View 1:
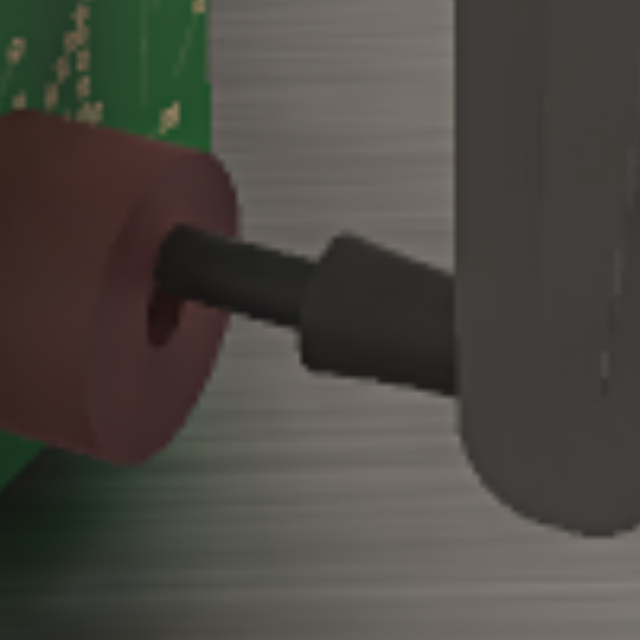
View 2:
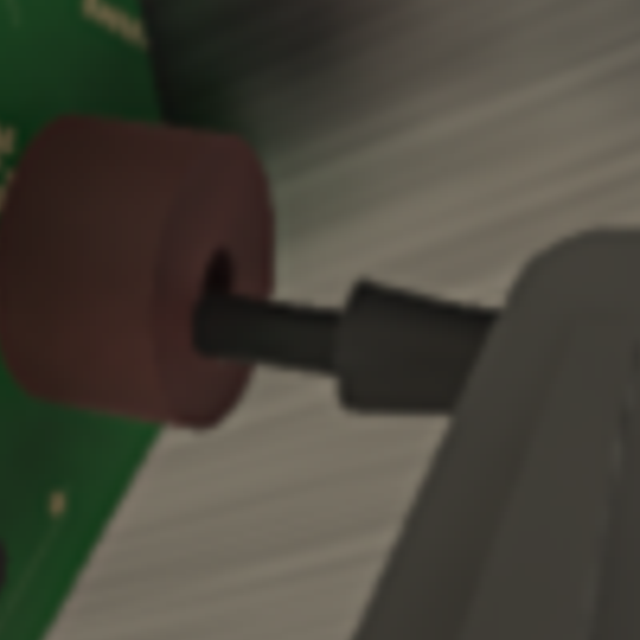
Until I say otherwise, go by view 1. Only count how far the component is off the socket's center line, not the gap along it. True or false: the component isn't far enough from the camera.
True
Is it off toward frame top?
Yes
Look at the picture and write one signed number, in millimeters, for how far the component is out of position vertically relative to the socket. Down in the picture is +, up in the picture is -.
-3 mm
